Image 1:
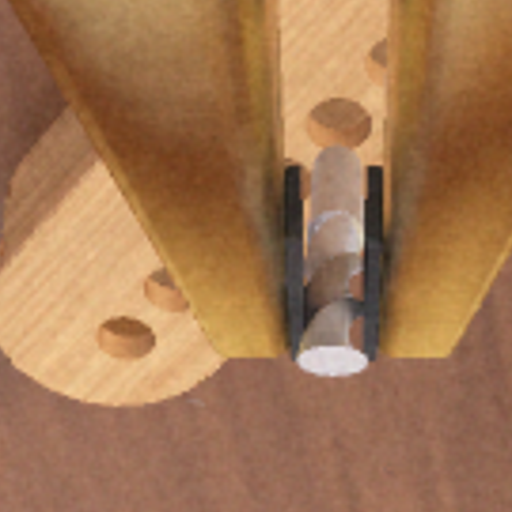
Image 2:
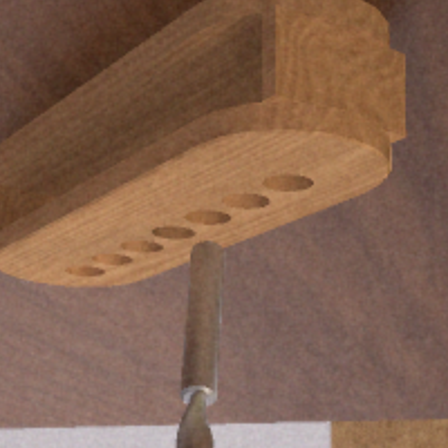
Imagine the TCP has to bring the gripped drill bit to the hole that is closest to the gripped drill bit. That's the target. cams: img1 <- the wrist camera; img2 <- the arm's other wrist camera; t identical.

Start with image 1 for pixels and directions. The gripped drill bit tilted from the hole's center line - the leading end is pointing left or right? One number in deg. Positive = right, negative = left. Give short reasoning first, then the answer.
Leading end at [337, 169]
50 mm back along its center line: [333, 306]
If it were straight, that would be at [337, 511]
The difference has a component of 3.2 px left
At about 11.32 px/mm, that's 3.2 / 11.32 = 0.3 mm
Its back end leans asin(0.3 / 50) = 0° that way
=> 0

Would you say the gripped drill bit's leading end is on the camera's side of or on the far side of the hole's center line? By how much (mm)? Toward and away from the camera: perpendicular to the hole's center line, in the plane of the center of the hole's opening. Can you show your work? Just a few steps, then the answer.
Image 1: leading end at [337, 169], hole at [338, 125]
Image 2: leading end at [208, 250], hole at [208, 217]
Let g be the gap along the axis, d the offset away from image 1's camera, and s the offset to the right in image 1
s ≈ -0.2 mm
In image 1 it looks 4.7 mm out along the axis: 0.6 g + 0.8 d = 4.7
In image 2 it looks 5.1 mm out along the axis: 0.95 g + 0.3 d - 0.03 s = 5.1
Solving: g = 4.6 mm, d = 2.4 mm
=> Far side, 2.4 mm

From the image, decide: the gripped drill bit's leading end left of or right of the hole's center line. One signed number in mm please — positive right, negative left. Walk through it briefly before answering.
Leading end at [337, 169], hole at [338, 125]
Gap along the axis ≈ 4.6 mm
Pushed straight in, it lands at [337, 143]
Its miss has a component of 1.6 px left
Scale that way ≈ 9.09 px/mm
Offset = 1.6 / 9.09 = 0.2 mm
=> -0.2

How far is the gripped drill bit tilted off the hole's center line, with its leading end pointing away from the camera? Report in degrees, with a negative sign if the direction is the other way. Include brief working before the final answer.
Leading end at [337, 169]
50 mm back along its center line: [333, 306]
If it were straight, that would be at [337, 511]
The difference has a component of 166.8 px towards the camera
At about 7.86 px/mm, that's 166.8 / 7.86 = 21.2 mm
Its back end leans asin(21.2 / 50) = 25° that way, so its leading end points away from the camera
=> 25

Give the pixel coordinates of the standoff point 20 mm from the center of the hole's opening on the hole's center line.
[339, 244]

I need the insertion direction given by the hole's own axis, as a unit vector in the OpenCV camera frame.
[0.00, -0.75, 0.66]

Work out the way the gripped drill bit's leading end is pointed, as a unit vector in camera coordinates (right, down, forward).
[0.01, -0.40, 0.92]

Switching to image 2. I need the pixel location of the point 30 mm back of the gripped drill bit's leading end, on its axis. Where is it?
[197, 405]

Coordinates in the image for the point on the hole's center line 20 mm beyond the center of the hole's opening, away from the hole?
[207, 341]

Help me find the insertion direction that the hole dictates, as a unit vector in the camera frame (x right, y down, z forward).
[0.00, -1.00, 0.09]

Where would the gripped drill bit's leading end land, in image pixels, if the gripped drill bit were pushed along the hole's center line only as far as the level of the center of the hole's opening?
[208, 222]
